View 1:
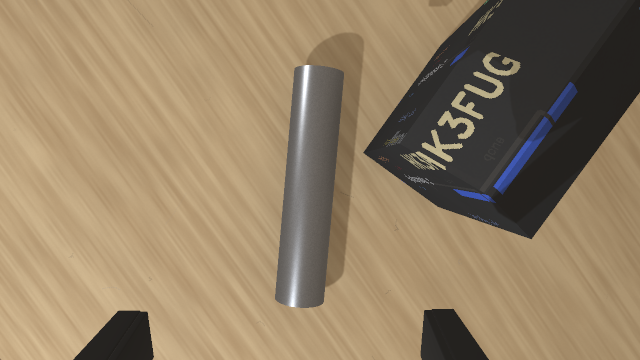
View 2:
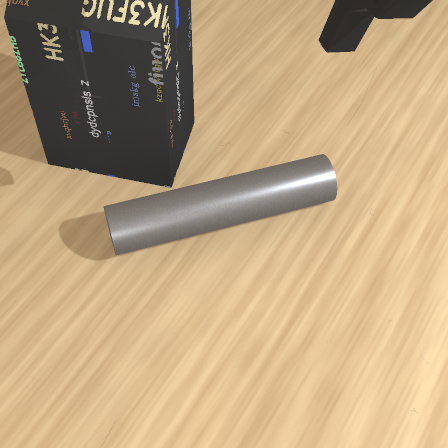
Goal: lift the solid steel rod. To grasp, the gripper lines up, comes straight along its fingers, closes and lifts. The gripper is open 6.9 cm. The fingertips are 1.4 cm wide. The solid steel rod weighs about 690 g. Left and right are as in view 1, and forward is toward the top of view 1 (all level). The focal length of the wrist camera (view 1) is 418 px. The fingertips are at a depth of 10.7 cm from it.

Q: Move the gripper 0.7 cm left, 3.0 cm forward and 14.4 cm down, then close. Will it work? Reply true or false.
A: true
